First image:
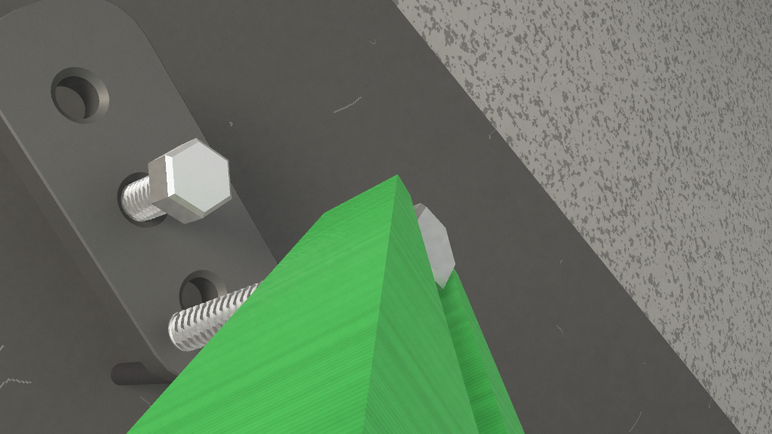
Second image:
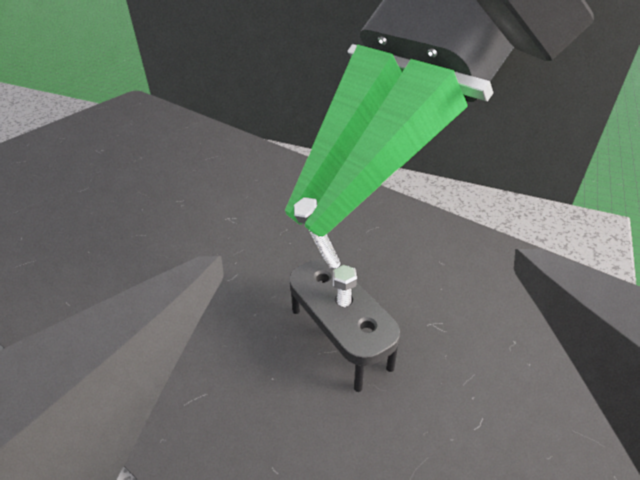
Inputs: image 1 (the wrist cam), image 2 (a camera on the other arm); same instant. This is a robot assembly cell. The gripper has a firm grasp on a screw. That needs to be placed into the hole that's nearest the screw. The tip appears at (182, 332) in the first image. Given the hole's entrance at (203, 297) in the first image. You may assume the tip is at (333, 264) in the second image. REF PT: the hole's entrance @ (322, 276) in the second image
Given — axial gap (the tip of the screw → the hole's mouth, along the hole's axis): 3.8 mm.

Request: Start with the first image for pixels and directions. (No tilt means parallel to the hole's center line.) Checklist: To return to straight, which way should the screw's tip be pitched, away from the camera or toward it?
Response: The tip should be pitched 18.3° away from the camera.
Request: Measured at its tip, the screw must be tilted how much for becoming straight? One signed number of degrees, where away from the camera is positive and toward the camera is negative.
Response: +18.3°
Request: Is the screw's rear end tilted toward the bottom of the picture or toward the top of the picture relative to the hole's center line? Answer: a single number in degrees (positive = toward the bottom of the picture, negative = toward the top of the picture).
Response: -8.2
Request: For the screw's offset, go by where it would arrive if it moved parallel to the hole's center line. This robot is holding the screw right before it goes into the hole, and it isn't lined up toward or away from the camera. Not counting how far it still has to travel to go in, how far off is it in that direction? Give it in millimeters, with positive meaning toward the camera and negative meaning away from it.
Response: +8 mm
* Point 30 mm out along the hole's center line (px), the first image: (293, 280)
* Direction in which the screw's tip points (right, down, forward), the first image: [-0.84, 0.32, 0.44]
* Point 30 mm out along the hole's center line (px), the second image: (322, 239)
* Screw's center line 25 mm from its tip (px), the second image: (321, 240)
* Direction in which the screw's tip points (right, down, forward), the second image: [0.29, 0.59, 0.75]
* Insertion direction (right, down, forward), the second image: [0.00, 0.75, 0.66]
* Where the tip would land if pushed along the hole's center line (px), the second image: (333, 268)
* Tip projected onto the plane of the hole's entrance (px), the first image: (172, 333)
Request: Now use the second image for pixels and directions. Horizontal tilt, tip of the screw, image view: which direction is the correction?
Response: Left
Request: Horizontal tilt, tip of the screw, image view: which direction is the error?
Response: Right
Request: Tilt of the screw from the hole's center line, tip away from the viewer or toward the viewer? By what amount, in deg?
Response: 11.0° away
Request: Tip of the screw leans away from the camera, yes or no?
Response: Yes
